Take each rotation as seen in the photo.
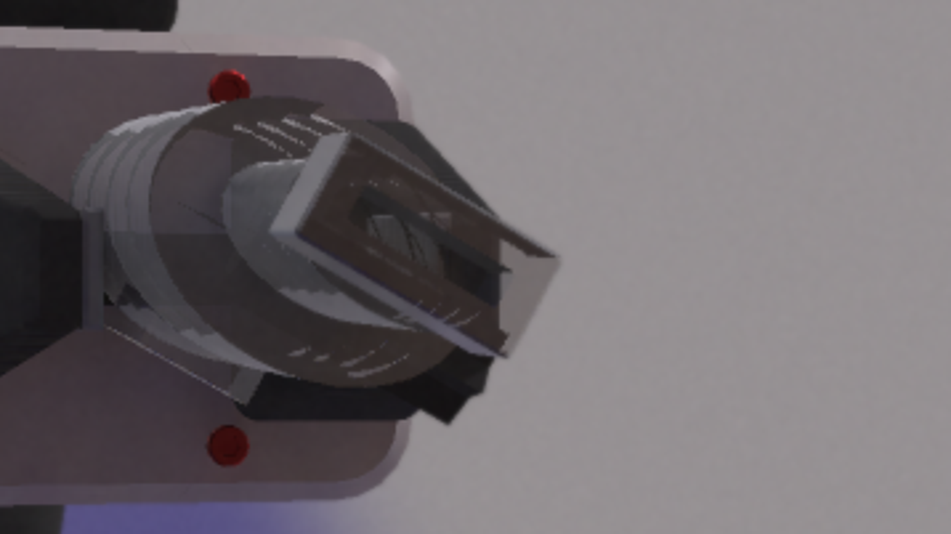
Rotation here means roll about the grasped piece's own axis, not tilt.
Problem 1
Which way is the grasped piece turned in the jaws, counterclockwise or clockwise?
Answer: clockwise
